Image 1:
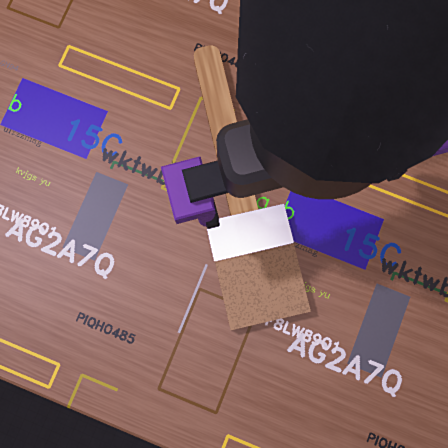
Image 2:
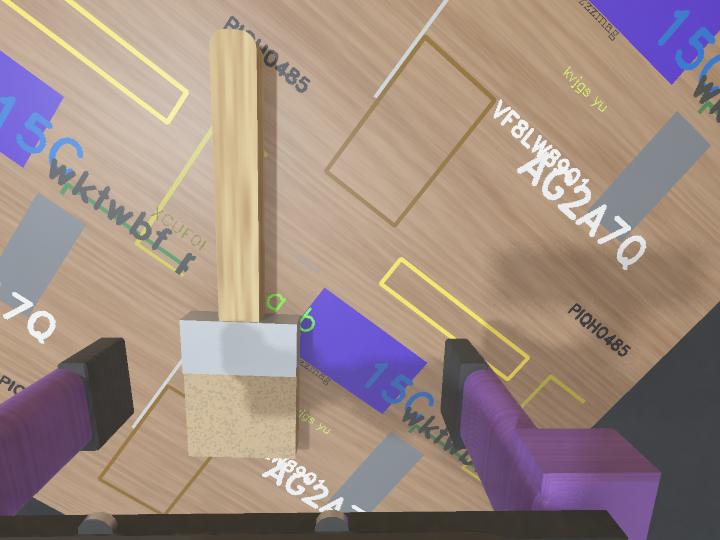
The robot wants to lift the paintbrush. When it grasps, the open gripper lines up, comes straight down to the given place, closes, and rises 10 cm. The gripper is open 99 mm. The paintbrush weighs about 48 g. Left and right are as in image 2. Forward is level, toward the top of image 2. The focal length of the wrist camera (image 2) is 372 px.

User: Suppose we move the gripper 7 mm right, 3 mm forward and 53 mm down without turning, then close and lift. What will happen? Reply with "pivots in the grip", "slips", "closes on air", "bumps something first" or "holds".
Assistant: bumps something first

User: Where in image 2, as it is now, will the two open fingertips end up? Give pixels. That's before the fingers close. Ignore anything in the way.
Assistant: (213, 312) and (431, 313)

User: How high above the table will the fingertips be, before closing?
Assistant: 10 mm

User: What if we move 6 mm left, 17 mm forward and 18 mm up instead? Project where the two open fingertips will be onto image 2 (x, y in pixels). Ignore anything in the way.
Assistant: (57, 351) and (438, 352)

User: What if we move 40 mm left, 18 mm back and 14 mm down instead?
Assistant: (46, 402) and (321, 401)

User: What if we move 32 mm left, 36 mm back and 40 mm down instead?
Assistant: (120, 405) and (345, 405)

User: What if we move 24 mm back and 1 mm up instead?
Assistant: (139, 443) and (440, 442)

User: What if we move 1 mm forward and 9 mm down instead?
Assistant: (145, 359) and (436, 360)

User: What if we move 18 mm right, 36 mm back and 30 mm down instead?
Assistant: (227, 418) and (463, 418)

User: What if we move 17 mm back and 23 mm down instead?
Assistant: (170, 387) and (426, 387)

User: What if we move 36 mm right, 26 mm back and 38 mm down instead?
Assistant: (273, 384) and (499, 385)
